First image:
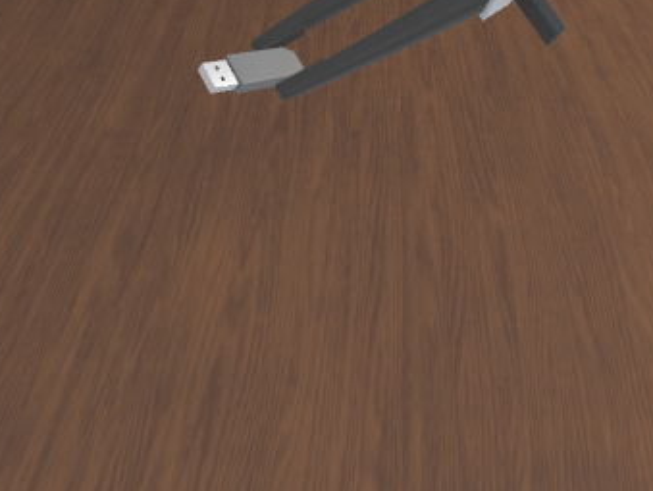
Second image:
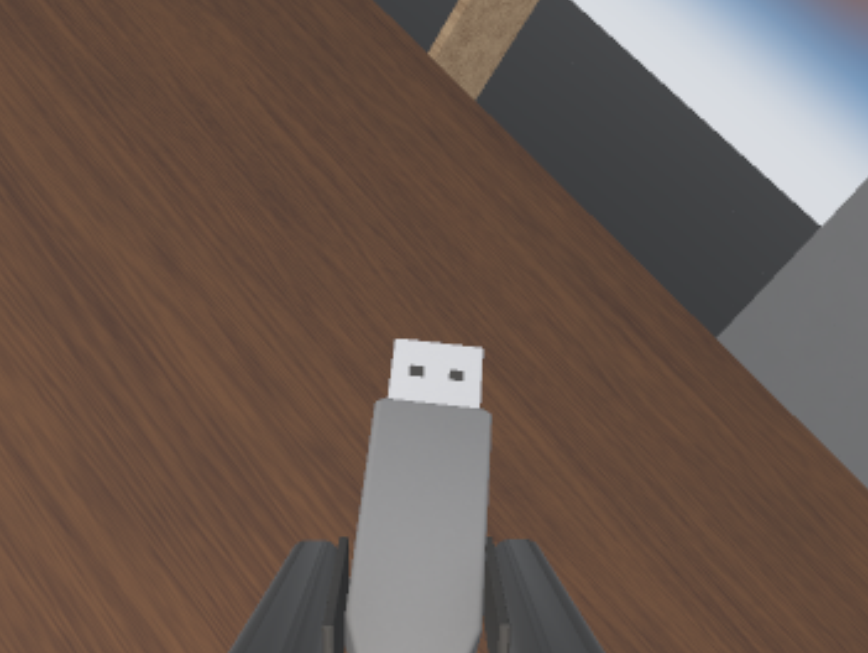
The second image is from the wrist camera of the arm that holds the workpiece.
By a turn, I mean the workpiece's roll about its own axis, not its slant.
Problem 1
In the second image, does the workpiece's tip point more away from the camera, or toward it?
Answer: away
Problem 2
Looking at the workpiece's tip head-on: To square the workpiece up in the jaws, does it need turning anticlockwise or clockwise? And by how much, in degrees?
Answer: 4 deg clockwise
